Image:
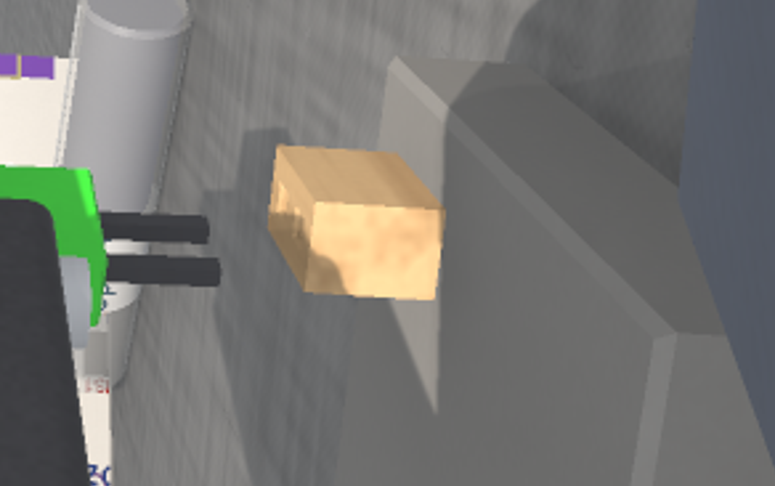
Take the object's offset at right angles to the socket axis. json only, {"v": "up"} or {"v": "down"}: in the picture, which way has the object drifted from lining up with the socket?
{"v": "down"}
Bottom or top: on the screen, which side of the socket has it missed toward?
bottom
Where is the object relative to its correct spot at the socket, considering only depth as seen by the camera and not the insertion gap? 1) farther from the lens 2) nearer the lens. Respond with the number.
2
